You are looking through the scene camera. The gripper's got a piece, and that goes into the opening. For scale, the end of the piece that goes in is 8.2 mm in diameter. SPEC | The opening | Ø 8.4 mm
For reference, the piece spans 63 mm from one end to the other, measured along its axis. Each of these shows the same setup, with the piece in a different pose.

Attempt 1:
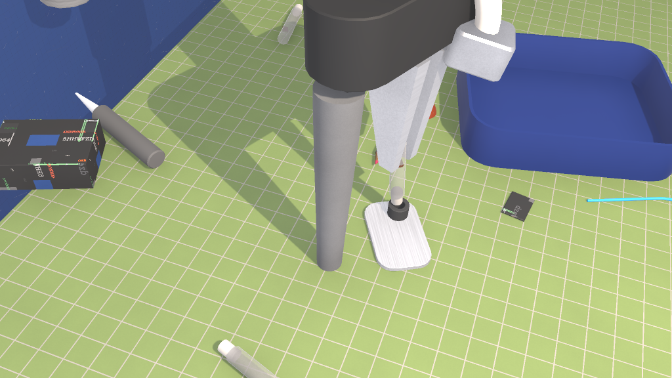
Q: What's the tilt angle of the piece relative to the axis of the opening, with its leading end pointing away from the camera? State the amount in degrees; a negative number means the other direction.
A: 6

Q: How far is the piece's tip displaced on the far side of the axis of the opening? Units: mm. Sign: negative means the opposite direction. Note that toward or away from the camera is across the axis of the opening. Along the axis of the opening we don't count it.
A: 0
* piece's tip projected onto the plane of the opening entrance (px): [396, 203]

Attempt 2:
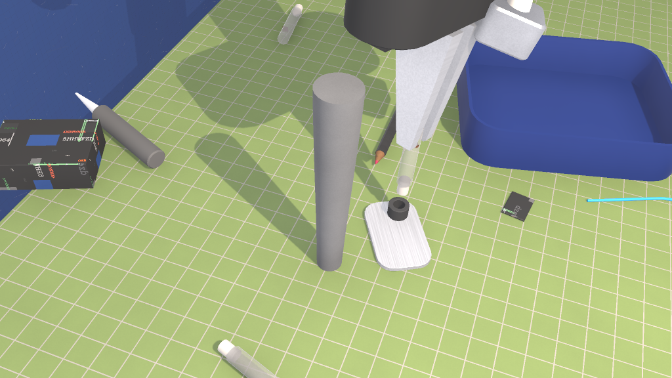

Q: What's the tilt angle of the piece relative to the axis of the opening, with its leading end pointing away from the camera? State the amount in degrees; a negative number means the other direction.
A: -6

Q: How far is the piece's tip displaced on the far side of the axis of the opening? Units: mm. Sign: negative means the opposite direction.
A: 1
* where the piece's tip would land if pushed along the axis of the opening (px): [400, 203]

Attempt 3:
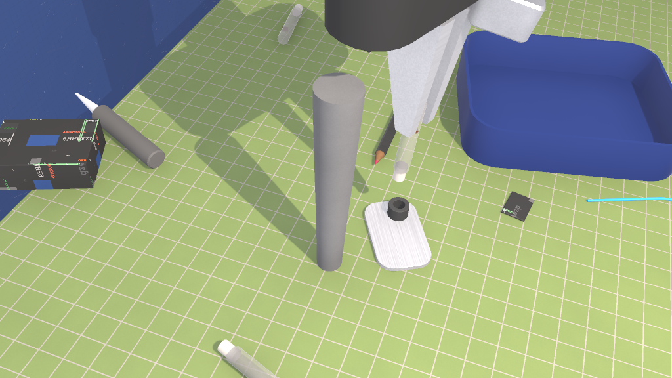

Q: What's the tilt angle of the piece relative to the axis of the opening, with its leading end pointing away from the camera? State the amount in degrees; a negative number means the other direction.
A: -4

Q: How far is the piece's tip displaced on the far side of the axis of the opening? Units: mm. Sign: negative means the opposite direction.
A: -5
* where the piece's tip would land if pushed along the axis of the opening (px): [393, 207]

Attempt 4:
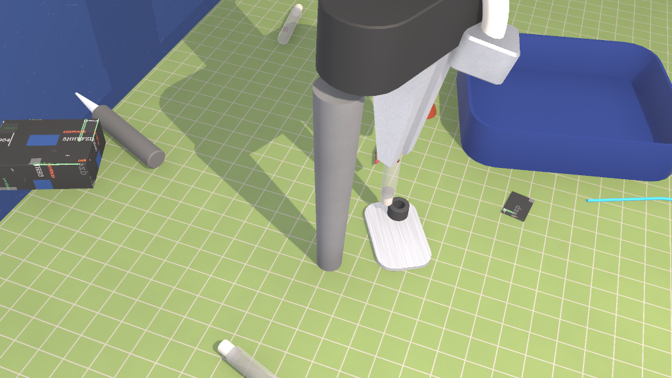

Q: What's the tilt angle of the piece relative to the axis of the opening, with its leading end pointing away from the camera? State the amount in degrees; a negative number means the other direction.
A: -1
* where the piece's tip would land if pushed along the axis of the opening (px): [386, 202]

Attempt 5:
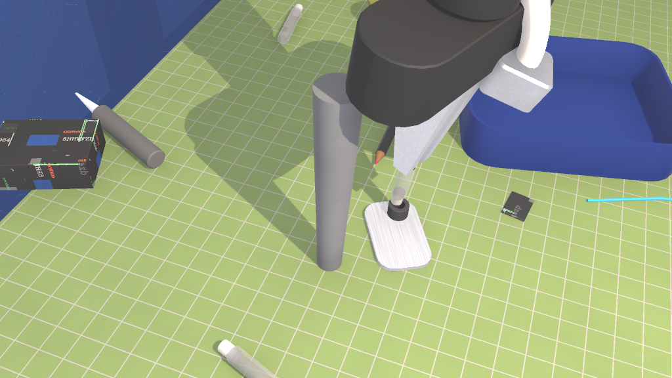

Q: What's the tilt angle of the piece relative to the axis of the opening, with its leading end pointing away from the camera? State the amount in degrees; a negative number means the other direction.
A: 7

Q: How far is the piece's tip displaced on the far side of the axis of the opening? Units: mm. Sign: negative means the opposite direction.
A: 2
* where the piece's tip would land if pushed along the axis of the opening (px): [396, 202]

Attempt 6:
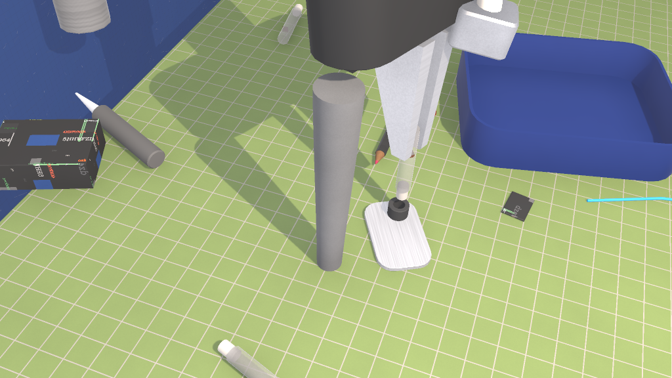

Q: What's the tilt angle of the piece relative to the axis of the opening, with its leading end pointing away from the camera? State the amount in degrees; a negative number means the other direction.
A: 1

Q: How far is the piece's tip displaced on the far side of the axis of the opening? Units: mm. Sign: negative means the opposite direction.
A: 1
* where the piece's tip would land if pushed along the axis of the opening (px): [400, 202]

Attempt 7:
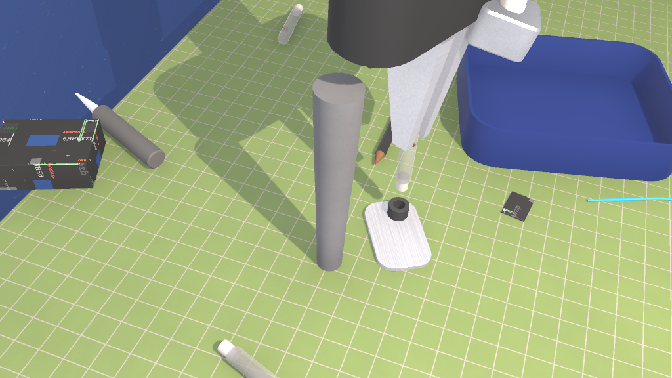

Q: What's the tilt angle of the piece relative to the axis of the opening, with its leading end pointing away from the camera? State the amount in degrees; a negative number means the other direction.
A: 0

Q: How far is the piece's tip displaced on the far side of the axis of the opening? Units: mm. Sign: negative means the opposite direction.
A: 0
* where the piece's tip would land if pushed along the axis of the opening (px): [399, 204]

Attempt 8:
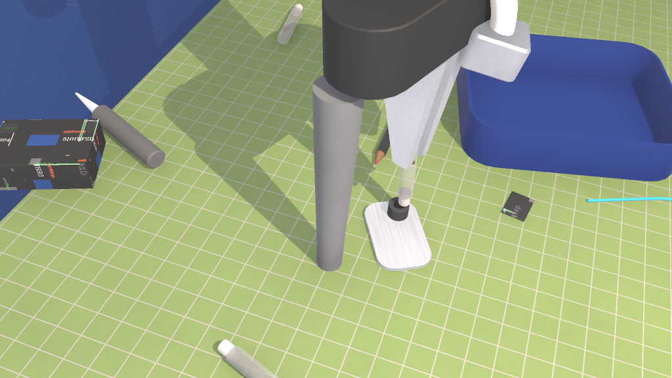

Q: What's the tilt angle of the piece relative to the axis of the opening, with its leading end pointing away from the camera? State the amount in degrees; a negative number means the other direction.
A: 1

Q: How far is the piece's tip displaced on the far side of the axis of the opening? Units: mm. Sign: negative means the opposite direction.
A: 1
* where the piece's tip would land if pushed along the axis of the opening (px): [403, 204]
